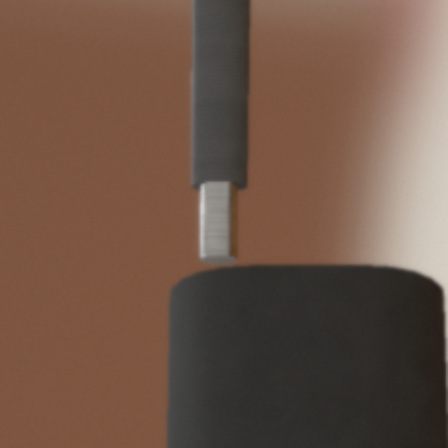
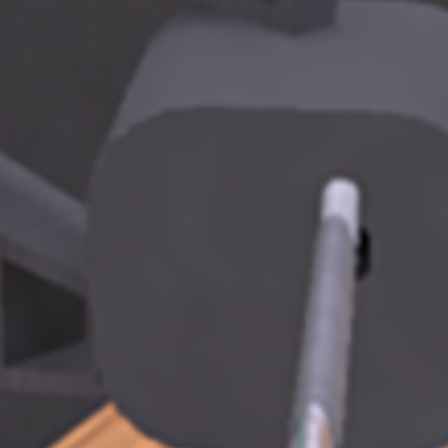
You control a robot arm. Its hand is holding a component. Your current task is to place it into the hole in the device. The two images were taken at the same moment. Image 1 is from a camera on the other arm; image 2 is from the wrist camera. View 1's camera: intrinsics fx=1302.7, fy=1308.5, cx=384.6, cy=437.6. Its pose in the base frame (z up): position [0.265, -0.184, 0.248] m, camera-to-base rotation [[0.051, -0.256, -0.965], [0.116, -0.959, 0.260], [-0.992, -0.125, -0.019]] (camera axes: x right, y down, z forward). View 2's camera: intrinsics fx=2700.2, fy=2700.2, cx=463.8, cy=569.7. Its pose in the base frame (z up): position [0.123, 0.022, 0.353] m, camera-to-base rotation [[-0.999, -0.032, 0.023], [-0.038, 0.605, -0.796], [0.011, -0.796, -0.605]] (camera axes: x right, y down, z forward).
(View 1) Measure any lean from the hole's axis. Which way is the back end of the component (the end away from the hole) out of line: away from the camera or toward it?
Away from the camera
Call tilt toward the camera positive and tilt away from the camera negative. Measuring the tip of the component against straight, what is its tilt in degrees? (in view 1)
+2°
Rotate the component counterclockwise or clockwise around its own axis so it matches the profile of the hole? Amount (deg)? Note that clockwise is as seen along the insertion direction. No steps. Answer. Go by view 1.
0 degrees
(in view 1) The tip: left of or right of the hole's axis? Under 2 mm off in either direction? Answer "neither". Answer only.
Left
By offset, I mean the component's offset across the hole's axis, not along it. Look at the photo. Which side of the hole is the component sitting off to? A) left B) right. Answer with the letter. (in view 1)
A
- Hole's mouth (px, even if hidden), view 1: (280, 332)
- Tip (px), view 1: (218, 259)
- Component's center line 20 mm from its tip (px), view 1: (220, 93)
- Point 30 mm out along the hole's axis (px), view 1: (279, 74)
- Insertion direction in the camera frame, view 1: [0.02, 0.97, -0.25]
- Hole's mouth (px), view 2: (353, 253)
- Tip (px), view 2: (340, 207)
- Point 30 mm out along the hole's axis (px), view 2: (316, 447)
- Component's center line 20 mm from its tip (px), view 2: (327, 333)
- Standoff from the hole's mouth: 8.0 mm
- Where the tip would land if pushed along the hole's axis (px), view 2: (349, 163)
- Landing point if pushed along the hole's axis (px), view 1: (218, 331)
